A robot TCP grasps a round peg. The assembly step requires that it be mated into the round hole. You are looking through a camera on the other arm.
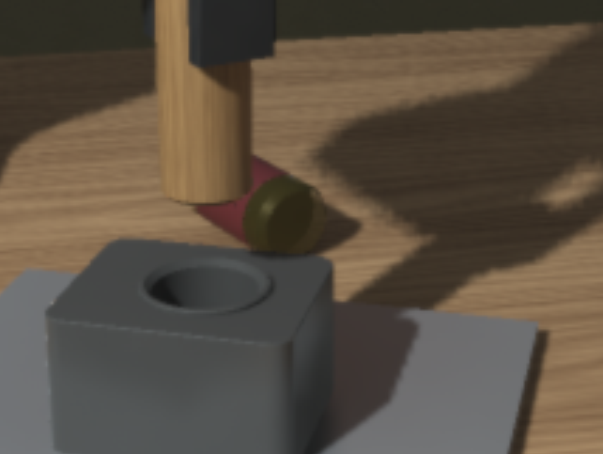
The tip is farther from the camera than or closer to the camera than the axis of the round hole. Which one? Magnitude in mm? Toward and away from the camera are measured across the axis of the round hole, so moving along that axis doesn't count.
1 mm farther
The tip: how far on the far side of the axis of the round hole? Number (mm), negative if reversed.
1
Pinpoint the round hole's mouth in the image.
(204, 282)
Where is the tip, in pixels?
(206, 191)
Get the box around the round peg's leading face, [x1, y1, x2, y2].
[165, 176, 247, 206]
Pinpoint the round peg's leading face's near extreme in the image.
(207, 206)
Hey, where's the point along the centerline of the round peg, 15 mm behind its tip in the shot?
(205, 122)
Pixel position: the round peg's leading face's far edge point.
(206, 176)
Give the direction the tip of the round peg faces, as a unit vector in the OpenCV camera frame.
[0.00, 0.96, 0.27]
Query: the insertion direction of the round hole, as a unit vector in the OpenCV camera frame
[0.00, 0.96, 0.27]
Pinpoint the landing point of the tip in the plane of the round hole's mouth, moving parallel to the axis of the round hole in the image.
(208, 280)
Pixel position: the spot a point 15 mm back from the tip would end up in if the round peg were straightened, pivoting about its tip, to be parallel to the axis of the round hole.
(205, 122)
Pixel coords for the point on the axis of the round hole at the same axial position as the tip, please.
(203, 192)
